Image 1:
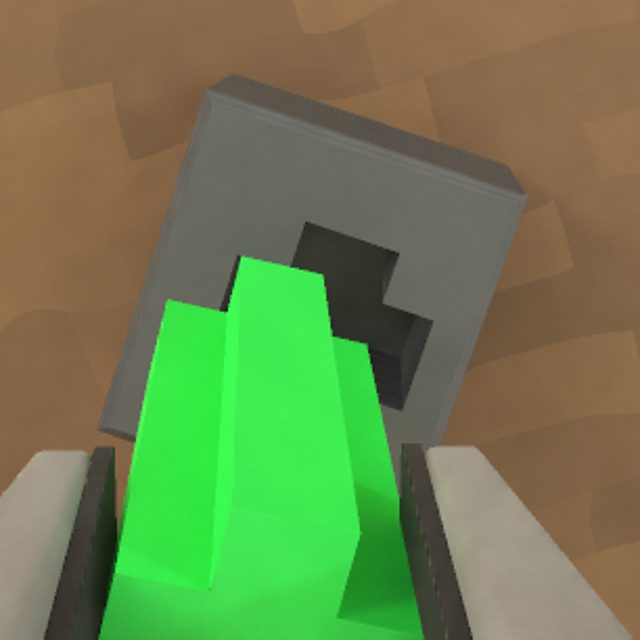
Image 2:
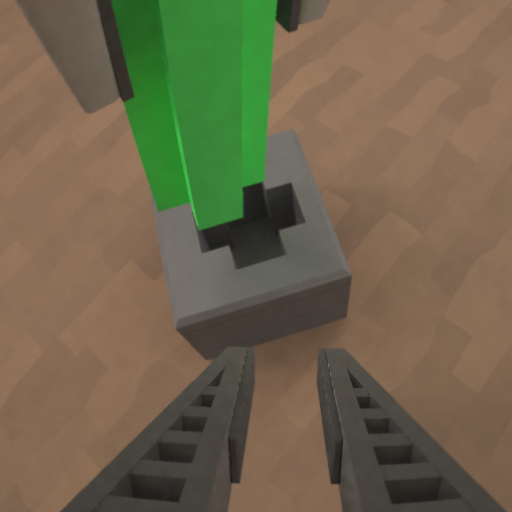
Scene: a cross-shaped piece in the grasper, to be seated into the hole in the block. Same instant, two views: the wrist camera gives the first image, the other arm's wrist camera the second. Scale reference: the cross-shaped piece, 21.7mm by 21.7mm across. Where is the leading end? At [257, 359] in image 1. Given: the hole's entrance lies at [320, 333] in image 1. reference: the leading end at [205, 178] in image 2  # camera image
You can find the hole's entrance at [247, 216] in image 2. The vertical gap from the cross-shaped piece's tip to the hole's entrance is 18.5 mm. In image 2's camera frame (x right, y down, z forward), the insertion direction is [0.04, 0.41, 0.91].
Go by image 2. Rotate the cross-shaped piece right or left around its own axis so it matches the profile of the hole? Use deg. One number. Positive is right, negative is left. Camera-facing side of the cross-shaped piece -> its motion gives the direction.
-4.0

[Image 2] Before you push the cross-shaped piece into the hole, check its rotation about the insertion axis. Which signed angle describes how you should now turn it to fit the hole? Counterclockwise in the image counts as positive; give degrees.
-4.0°

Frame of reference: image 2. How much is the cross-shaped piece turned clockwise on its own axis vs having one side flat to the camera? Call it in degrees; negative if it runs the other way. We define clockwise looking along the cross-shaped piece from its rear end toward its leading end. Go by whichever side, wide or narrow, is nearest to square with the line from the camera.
-8.8

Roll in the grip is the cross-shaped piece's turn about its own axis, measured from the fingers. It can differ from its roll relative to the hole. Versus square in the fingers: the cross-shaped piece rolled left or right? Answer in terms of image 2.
left

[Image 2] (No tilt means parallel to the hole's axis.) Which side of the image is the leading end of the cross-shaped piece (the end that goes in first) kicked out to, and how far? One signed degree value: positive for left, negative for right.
7.2°

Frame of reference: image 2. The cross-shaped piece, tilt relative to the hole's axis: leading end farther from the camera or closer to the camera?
farther
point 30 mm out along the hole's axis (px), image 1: [303, 410]
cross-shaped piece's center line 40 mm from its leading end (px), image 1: [257, 557]
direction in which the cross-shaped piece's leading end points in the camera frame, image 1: [-0.04, -0.22, 0.97]
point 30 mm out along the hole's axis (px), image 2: [223, 132]
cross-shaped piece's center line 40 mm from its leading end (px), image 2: [187, 16]
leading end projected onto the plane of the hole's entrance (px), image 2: [223, 224]
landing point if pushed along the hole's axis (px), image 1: [272, 317]
